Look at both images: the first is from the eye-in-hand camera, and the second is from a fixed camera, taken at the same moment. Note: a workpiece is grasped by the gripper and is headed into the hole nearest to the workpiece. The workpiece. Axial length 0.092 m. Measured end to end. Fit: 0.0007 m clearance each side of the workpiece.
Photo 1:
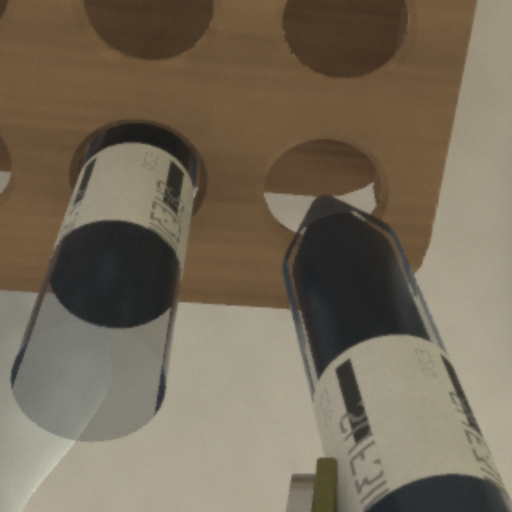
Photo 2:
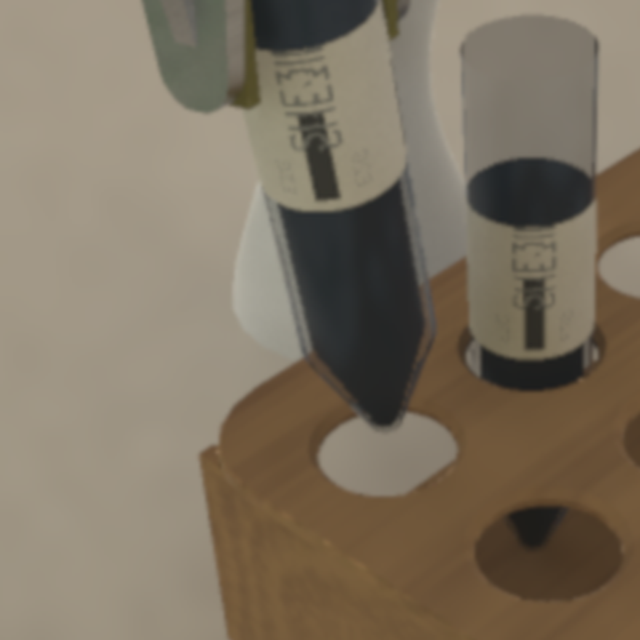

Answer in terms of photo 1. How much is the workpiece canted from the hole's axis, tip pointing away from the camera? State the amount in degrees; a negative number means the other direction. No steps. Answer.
-1
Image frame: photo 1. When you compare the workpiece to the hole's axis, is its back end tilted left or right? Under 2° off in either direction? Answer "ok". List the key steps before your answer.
Tip at (324,206)
50 mm back along its center line: (392,415)
If it were straight, that would be at (341,416)
The difference has a component of 51.4 px right
At about 8.03 px/mm, that's 51.4 / 8.03 = 6.4 mm
Its back end leans asin(6.4 / 50) = 7° that way, so its tip points left
Final answer: right
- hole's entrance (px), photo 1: (322,194)
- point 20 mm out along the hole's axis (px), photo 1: (328,260)
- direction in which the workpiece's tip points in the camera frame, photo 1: [-0.20, -0.44, 0.88]
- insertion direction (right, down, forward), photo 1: [-0.07, -0.44, 0.90]
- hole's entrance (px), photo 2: (387,443)
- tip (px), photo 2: (386,421)
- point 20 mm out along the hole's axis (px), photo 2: (378,332)
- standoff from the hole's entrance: 4.3 mm
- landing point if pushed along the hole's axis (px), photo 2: (387,444)
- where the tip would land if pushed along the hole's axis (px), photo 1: (323,193)
